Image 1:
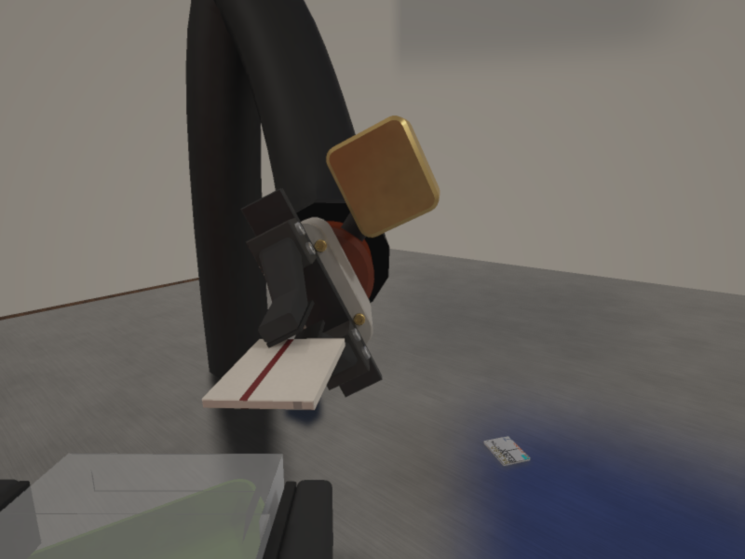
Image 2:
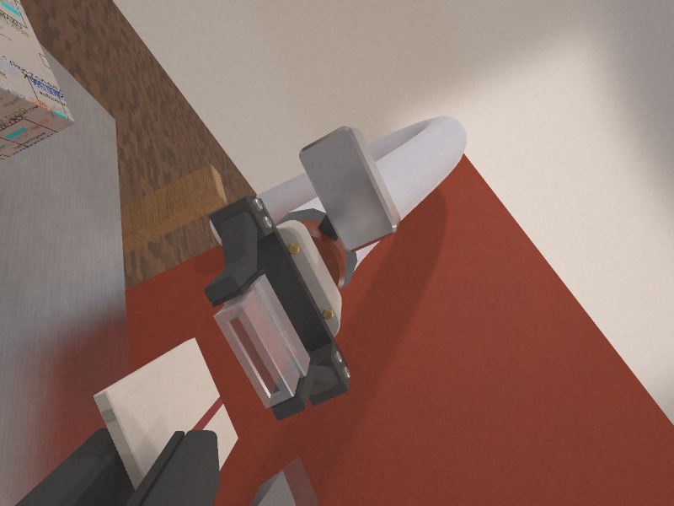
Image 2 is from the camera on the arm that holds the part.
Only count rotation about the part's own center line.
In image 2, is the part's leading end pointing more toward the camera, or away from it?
away
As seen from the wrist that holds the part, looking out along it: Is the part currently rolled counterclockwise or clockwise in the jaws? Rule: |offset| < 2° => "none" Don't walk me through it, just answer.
counterclockwise
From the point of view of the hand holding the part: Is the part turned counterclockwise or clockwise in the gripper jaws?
counterclockwise
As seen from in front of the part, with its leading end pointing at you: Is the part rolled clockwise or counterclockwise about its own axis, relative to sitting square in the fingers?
clockwise
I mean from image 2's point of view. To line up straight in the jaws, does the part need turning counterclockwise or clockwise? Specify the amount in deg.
clockwise, 23°
